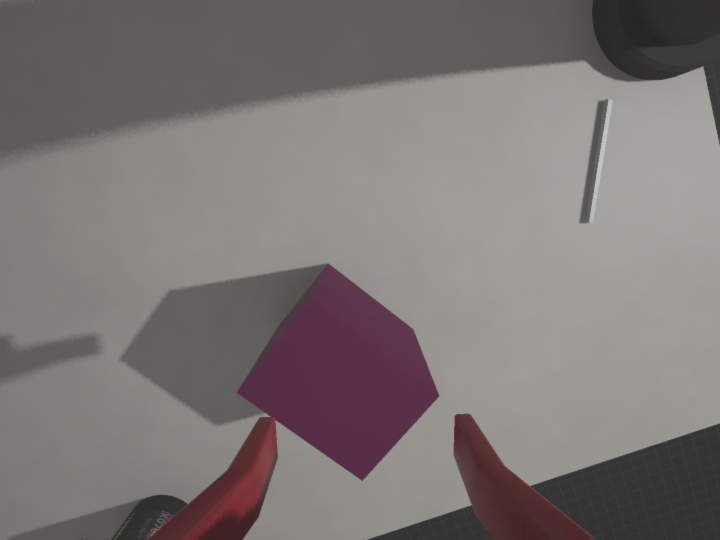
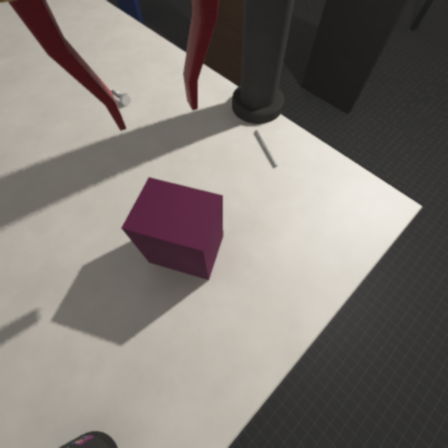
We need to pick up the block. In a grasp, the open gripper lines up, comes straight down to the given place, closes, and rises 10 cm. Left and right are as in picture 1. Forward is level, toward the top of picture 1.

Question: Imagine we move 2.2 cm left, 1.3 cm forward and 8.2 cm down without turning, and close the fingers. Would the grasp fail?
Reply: Yes.

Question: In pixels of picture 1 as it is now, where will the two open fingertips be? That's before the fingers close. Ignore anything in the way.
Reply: (264, 307) and (366, 306)

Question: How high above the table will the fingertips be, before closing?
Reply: 9.6 cm
